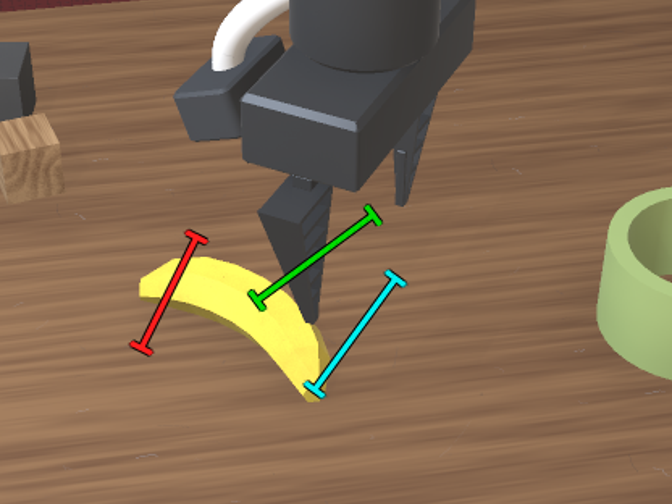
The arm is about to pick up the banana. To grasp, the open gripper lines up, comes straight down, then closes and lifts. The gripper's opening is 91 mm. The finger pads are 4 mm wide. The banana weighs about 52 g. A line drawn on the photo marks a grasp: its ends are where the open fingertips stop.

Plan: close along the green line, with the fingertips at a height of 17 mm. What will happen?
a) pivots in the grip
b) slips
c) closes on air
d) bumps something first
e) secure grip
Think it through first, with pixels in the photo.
Open fingertips: [256, 300] and [373, 215]
Way in: a finger hits the banana at [253, 284].
Answer: d
